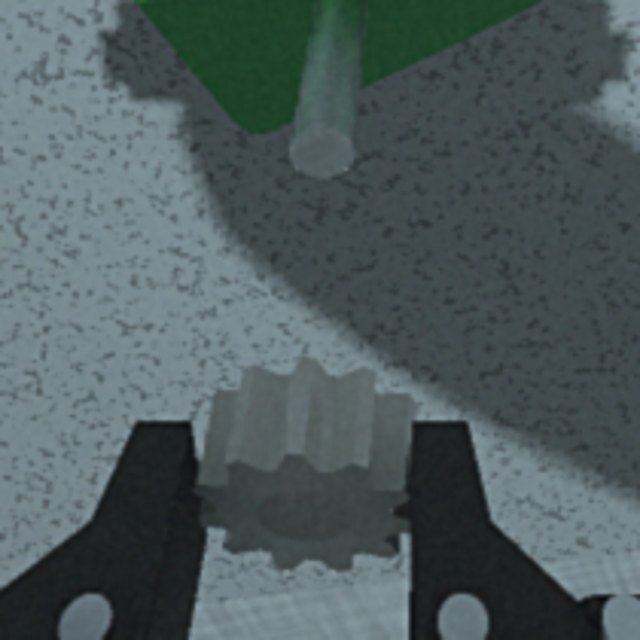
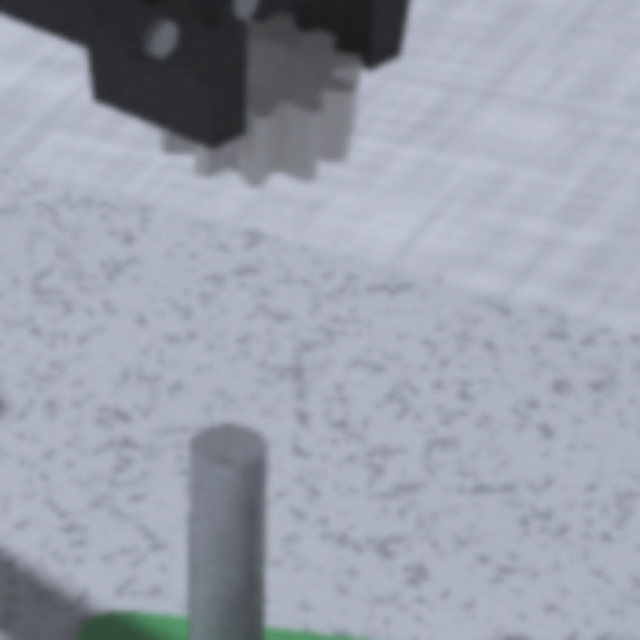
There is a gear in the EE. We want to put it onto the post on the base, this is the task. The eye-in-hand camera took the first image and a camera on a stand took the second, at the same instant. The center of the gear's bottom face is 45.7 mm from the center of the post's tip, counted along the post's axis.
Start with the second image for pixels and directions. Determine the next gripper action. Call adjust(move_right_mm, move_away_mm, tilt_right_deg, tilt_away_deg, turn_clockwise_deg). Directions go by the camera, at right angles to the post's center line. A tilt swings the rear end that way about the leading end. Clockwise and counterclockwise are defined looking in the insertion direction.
adjust(-2.5, -2.5, -4, 6, 0)
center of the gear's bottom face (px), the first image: (317, 420)
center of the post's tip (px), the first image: (321, 155)
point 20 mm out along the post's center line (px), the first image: (309, 252)
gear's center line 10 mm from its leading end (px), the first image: (305, 509)
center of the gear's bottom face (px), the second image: (253, 132)
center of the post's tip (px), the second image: (228, 440)
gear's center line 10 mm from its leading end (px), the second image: (259, 67)
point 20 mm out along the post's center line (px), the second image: (231, 312)
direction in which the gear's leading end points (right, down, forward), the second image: [0.00, 0.79, 0.61]
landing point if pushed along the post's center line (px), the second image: (247, 431)
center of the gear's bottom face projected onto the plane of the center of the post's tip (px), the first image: (343, 156)
